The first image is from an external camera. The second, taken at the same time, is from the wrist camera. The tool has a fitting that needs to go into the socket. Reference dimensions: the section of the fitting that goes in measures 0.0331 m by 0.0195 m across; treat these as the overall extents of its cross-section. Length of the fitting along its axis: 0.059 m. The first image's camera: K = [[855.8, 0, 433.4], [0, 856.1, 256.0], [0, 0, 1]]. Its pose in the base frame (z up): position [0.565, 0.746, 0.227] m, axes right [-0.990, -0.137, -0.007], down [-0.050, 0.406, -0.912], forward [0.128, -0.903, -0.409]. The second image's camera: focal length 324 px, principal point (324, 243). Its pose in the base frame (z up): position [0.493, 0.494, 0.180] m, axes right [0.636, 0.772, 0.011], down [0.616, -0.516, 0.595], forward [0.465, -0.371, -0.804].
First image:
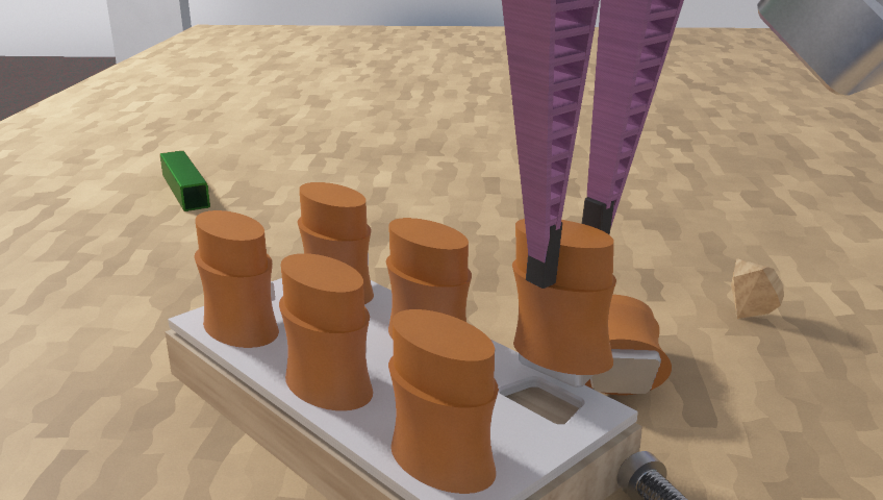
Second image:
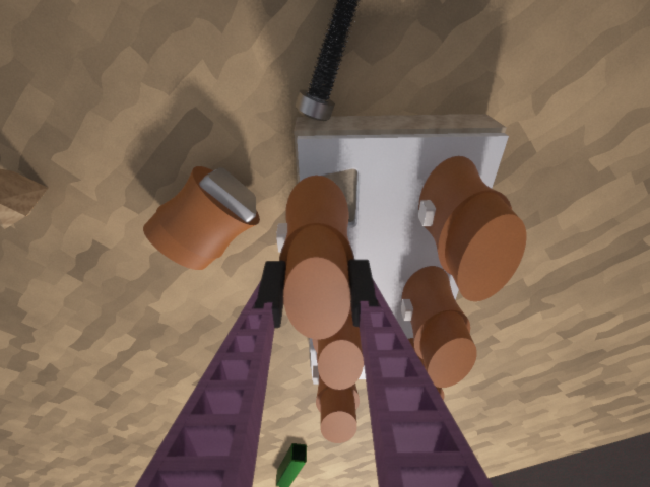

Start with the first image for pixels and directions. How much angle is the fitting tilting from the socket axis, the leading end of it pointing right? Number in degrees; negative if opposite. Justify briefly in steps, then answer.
Leading end at (562, 366)
50 mm back along its center line: (562, 254)
If it were straight, that would be at (569, 255)
The difference has a component of 6.2 px left
At about 2.6 px/mm, that's 6.2 / 2.6 = 2.4 mm
Its tail end leans asin(2.4 / 50) = 3° that way, so its leading end points right
So: +3
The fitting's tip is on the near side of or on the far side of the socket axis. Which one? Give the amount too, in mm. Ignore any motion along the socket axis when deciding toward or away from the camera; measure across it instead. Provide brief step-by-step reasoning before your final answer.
The first image: leading end at (562, 366), socket at (544, 397)
The second image: leading end at (317, 210), socket at (337, 200)
Let g be the gap along the axis, d the offset away from the first image's camera, and s the offset to the right in the first image
s ≈ 6.5 mm
In the first image it looks 13.0 mm out along the axis: 0.84 g + 0.55 d - 0.01 s = 13.0
In the second image it looks -10.6 mm across the axis (right is positive): -0.84 d - 0.54 s = -10.6
Solving: g = 10.0 mm, d = 8.4 mm
So: Far side, 8.4 mm
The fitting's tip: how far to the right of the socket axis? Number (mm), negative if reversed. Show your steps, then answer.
Leading end at (562, 366), socket at (544, 397)
Gap along the axis ≈ 10.1 mm
Pushed straight in, it lands at (560, 387)
Its miss has a component of 16.0 px right
Scale that way ≈ 2.45 px/mm
Offset = 16.0 / 2.45 = 6.5 mm
So: +6.5
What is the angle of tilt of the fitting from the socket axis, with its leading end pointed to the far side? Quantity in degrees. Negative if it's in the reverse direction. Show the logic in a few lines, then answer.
If it were straight, the fitting would be seen about 59° from end-on
It's seen about 60° from end-on
Its tail end leans 60 - 59 = 1° to the far side, so its leading end points to the near side
So: -1
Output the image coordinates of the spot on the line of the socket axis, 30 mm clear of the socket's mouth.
(547, 333)
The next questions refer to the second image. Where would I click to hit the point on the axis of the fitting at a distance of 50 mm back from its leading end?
(317, 284)
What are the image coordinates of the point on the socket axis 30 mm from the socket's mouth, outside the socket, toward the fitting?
(340, 232)
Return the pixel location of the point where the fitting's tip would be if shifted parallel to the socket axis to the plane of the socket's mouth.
(317, 200)
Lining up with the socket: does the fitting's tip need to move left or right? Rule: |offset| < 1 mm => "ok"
Right
